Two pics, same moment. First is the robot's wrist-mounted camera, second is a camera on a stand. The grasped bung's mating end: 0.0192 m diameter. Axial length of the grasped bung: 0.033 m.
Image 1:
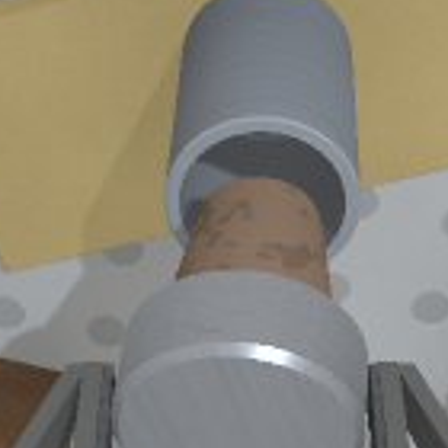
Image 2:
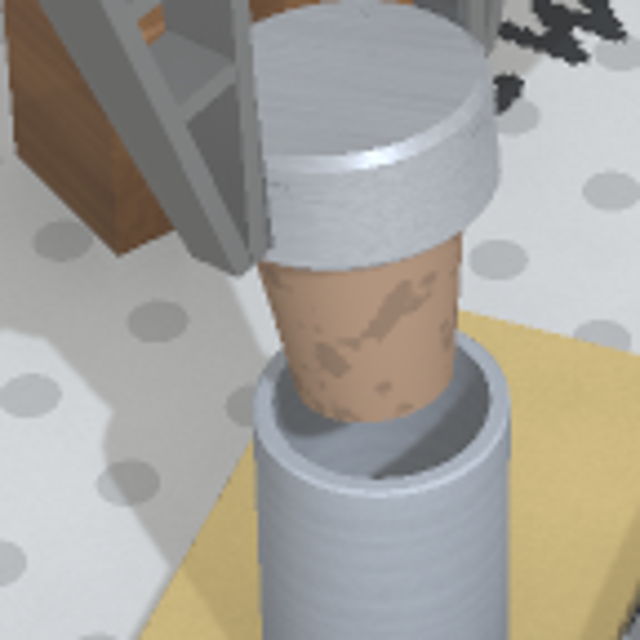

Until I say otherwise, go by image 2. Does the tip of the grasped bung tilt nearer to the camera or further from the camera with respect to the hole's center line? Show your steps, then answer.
If it were straight, the grasped bung would be seen about 45° from end-on
It's seen about 53° from end-on
Its tail end leans 53 - 45 = 8° further from the camera, so its tip points nearer to the camera
So: nearer
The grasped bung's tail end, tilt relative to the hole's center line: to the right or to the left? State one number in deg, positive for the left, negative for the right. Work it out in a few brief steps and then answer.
Tip at (374, 373)
30 mm back along its center line: (342, 102)
If it were straight, that would be at (369, 129)
The difference has a component of 27.5 px to the left
At about 11.39 px/mm, that's 27.5 / 11.39 = 2.4 mm
Its tail end leans asin(2.4 / 30) = 5° that way, so its tip points to the right
So: 5
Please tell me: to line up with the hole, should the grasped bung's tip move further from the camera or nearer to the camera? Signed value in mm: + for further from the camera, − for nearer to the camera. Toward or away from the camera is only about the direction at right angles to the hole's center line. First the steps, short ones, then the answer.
Image 2: tip at (374, 373), hole at (381, 399)
Image 1: tip at (260, 224), hole at (262, 204)
Let g be the gap along the axis, d the offset away from image 2's camera, and s the offset to the right in image 2
s ≈ -0.6 mm
In image 2 it looks 2.5 mm out along the axis: 0.71 g + 0.71 d = 2.5
In image 1 it looks -0.2 mm across the axis (right is positive): -0.77 d - 0.64 s = -0.2
Solving: g = 2.8 mm, d = 0.8 mm
So: -0.8
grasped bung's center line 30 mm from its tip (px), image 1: (239, 416)
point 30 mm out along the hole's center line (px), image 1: (257, 363)
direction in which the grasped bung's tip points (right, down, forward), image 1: [0.08, -0.74, 0.66]
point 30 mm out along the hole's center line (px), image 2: (377, 157)
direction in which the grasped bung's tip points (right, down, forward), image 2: [0.05, 0.86, 0.51]
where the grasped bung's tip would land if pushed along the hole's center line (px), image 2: (374, 394)
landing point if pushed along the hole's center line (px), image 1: (260, 211)
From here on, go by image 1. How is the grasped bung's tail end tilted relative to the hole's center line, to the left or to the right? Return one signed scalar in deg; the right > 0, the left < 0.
-3
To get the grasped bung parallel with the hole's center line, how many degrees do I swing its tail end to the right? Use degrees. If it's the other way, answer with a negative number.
3
